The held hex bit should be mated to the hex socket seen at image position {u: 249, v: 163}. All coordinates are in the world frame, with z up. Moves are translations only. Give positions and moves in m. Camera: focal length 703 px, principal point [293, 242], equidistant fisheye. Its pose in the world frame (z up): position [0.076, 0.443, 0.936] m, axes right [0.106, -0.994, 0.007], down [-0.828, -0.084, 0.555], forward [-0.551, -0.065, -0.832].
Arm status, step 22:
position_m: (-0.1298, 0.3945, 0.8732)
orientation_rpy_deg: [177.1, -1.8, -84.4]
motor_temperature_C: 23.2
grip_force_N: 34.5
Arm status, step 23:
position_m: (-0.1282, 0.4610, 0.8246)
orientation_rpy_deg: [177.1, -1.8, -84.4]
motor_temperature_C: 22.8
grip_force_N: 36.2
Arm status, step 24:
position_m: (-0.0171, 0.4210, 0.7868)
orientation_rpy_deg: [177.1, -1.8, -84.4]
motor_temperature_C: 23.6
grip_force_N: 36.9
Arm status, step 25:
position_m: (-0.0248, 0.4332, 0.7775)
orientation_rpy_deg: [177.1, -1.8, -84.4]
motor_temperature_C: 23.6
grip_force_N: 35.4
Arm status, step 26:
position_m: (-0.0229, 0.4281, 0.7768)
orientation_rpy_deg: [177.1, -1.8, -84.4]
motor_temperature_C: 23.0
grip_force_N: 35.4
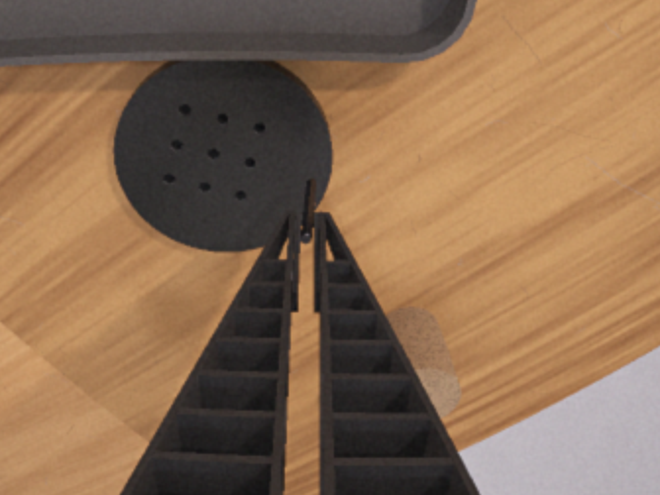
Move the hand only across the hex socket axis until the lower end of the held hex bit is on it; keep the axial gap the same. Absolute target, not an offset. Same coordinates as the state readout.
(-0.0262, 0.4468, 0.7768)
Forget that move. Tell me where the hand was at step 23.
(-0.1282, 0.4610, 0.8246)
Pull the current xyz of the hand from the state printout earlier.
(-0.0229, 0.4281, 0.7768)
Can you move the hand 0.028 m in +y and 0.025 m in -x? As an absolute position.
(-0.0479, 0.4561, 0.7768)
